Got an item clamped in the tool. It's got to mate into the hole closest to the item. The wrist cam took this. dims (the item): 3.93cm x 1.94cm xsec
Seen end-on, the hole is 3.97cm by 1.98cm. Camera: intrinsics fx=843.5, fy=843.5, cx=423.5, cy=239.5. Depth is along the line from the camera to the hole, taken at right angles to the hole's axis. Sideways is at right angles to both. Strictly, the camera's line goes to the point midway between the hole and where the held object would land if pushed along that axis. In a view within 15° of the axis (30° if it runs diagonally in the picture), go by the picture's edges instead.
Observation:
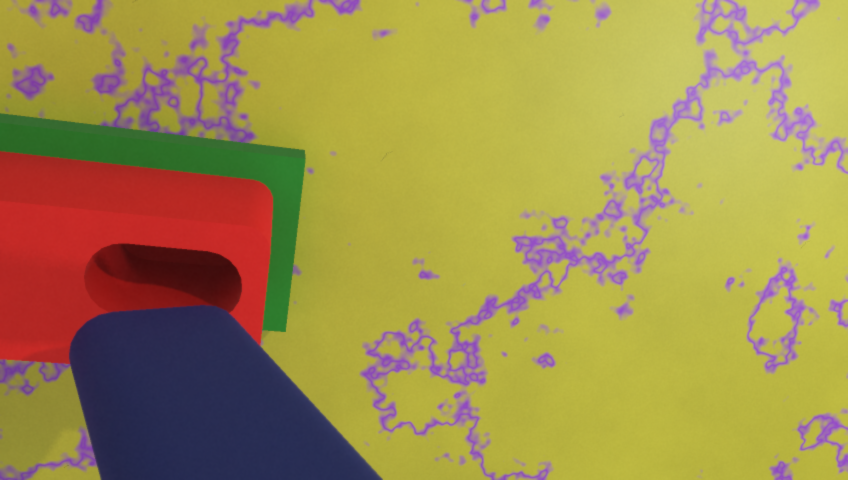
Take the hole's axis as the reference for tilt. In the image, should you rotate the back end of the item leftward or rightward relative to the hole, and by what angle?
Leftward, 15°

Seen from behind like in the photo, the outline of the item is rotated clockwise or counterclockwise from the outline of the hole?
counterclockwise

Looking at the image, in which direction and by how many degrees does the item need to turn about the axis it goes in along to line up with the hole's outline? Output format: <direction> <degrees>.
clockwise 4

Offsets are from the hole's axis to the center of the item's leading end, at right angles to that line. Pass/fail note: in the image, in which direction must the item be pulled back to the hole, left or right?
Left

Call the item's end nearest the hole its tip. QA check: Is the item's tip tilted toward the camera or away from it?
The tip is tilted 11° away from the camera.

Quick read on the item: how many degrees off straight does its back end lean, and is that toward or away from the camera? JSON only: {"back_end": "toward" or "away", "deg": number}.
{"back_end": "toward", "deg": 11}

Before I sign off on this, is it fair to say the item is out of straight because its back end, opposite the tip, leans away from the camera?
No

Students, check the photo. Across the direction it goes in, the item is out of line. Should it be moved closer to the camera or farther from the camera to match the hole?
Closer

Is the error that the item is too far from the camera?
Yes
